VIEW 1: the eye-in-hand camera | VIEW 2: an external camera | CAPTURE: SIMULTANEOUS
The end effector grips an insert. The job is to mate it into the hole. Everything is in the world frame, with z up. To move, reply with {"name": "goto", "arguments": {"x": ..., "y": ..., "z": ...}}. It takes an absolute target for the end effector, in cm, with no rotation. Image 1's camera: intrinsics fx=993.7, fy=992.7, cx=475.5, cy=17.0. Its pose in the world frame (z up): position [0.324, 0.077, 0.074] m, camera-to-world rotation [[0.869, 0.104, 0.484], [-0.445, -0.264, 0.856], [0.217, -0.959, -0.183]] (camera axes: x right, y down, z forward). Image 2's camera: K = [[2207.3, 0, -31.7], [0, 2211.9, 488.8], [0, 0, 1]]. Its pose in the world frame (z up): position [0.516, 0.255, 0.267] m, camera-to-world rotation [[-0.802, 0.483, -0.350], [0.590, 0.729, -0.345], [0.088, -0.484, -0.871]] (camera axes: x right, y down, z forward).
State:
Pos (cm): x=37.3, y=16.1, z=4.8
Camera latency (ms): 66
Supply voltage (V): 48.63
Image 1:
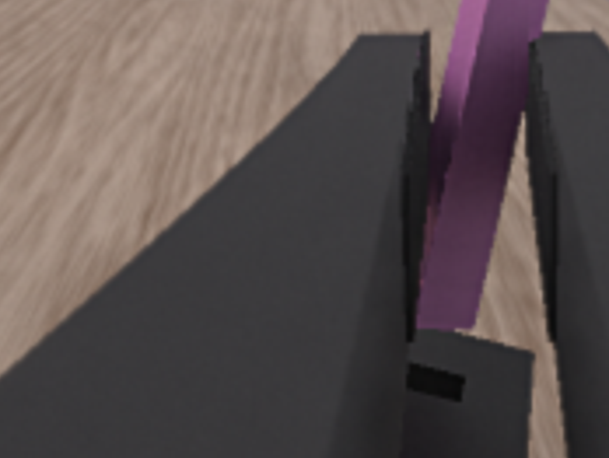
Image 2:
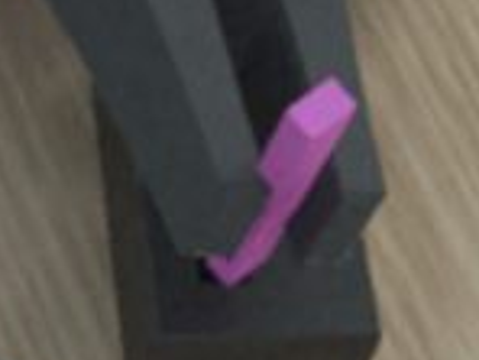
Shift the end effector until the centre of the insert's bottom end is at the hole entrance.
{"name": "goto", "arguments": {"x": 37.3, "y": 15.9, "z": 4.3}}
